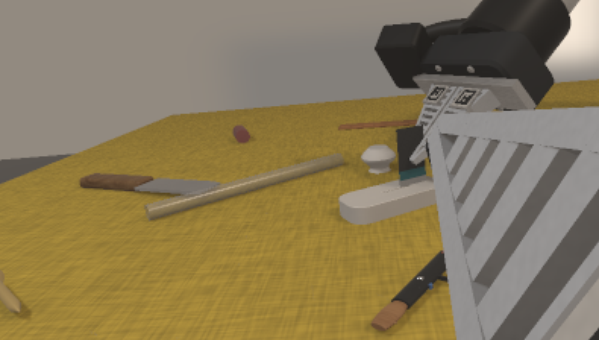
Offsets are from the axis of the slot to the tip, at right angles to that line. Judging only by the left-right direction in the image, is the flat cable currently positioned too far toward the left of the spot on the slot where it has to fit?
No
